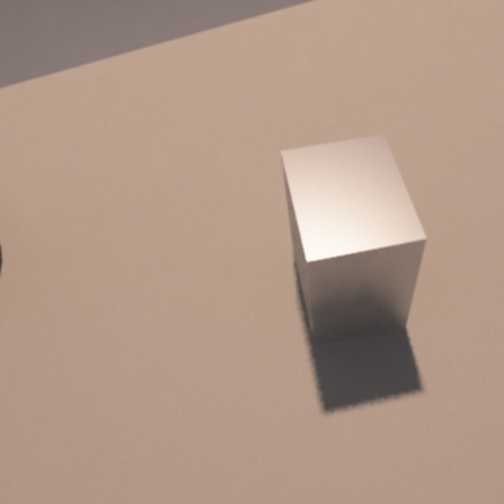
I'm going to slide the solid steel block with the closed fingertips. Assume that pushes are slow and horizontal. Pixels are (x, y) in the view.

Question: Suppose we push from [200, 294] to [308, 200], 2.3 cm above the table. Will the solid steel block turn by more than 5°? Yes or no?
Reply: Yes
